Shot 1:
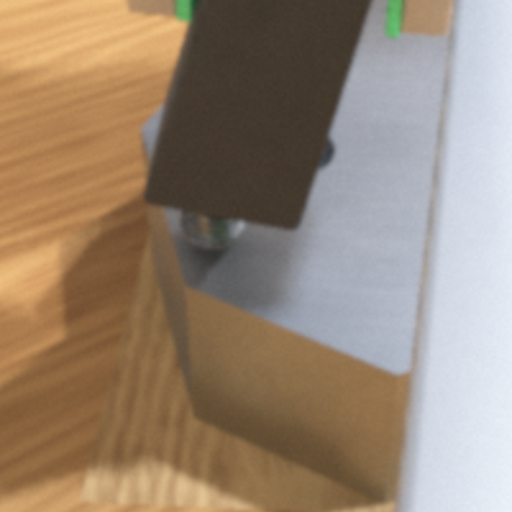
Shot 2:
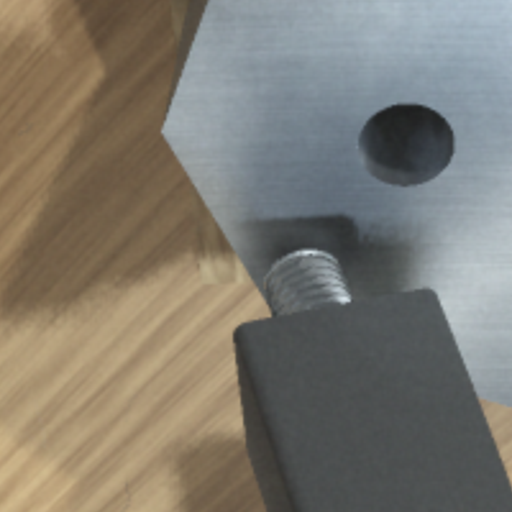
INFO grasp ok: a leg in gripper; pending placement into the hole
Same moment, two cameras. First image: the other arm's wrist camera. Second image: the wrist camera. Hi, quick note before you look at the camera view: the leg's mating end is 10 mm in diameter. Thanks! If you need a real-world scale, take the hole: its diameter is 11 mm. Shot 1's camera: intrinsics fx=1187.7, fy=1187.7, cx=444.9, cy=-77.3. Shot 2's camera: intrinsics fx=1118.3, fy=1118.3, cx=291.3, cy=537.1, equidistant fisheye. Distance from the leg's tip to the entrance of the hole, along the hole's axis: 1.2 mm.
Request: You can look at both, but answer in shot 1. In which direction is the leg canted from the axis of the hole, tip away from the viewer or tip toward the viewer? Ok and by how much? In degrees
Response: 7° away

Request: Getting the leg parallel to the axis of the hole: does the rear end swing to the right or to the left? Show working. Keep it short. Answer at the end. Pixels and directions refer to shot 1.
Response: Tip at (210, 222)
30 mm back along its center line: (250, 97)
If it were straight, that would be at (204, 77)
The difference has a component of 46.1 px to the right
At about 7.29 px/mm, that's 46.1 / 7.29 = 6.3 mm
Its rear end leans asin(6.3 / 30) = 12° that way, so its tip points to the left
So: left

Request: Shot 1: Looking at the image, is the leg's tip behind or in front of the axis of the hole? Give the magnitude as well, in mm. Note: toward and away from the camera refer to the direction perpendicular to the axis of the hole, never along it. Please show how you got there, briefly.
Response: Shot 1: tip at (210, 222), hole at (302, 150)
Shot 2: tip at (302, 278), hole at (406, 145)
Let g be the gap along the axis, d the offset away from shot 1's camera, and s the offset to the right in shot 1
s ≈ -14.6 mm
In shot 1 it looks -11.0 mm out along the axis: 0.7 g + 0.71 d + 0.04 s = -11.0
In shot 2 it looks 14.0 mm out along the axis: 0.5 g - 0.86 d + 0.02 s = 14.0
Solving: g = 1.2 mm, d = -15.9 mm
So: 15.9 mm in front

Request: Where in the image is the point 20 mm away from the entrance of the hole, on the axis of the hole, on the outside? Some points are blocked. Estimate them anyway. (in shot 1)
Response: (303, 59)

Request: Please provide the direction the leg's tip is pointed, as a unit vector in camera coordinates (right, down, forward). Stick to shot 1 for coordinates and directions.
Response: [-0.30, 0.73, 0.61]

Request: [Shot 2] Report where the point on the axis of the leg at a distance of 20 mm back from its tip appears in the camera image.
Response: (344, 395)

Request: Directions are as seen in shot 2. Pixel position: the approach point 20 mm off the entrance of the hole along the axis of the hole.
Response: (422, 245)

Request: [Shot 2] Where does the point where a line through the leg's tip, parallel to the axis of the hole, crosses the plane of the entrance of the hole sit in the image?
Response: (302, 272)

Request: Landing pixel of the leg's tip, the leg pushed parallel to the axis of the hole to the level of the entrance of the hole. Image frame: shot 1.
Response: (211, 228)

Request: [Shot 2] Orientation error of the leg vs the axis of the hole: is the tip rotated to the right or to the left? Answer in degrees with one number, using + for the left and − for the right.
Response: 13
